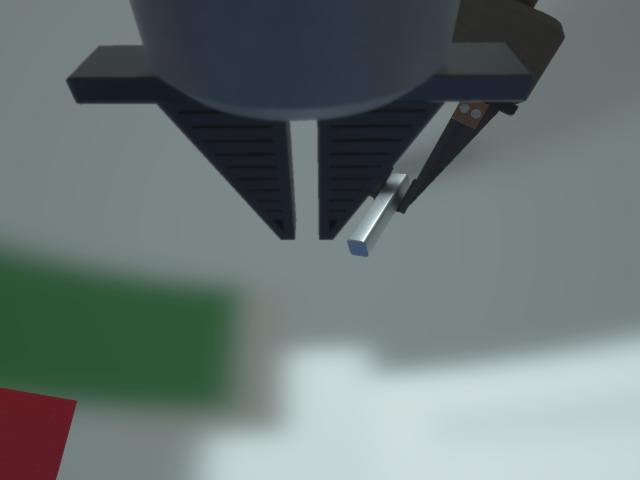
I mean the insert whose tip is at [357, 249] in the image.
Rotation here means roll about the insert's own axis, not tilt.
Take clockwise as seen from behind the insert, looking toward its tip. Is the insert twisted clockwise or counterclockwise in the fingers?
clockwise
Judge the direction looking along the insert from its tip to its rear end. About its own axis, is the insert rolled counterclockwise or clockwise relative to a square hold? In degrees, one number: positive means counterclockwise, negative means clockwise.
30.1
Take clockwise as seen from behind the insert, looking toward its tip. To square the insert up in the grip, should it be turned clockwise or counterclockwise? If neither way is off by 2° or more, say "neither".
counterclockwise
